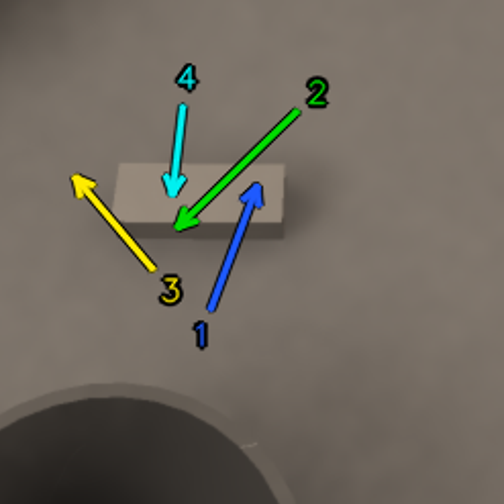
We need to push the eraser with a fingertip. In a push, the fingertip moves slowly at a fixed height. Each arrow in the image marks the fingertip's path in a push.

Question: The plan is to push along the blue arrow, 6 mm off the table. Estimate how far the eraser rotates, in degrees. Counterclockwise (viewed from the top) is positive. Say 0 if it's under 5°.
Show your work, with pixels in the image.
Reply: The push goes from (210, 308) to (257, 186).
In the image, it goes mostly up.
The center of mass is at (201, 201).
The push's line passes right of the center of mass.
Pushing up, right of the center of mass, turns it counterclockwise.
Answer: 39
